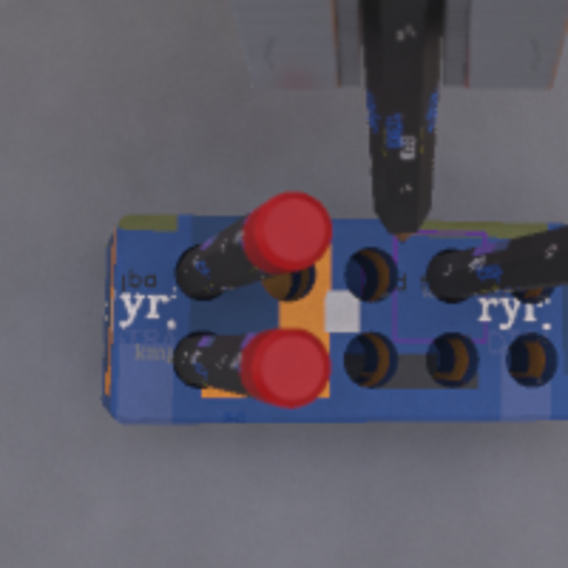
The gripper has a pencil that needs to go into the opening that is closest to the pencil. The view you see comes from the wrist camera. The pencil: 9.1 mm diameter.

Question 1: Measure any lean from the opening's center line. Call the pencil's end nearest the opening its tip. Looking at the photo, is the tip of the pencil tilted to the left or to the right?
To the right.
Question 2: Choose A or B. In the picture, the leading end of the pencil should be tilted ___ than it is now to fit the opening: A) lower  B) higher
B
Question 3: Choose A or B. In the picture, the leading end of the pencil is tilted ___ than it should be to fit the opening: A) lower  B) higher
A
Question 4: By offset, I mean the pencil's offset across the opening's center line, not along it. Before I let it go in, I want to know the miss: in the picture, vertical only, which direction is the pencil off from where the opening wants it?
Up
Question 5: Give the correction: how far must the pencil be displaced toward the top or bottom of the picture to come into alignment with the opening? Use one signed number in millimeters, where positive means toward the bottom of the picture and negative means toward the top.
+4.6 mm
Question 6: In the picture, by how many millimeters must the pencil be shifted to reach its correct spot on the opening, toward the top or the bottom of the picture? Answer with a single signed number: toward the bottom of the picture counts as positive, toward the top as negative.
+4.6 mm
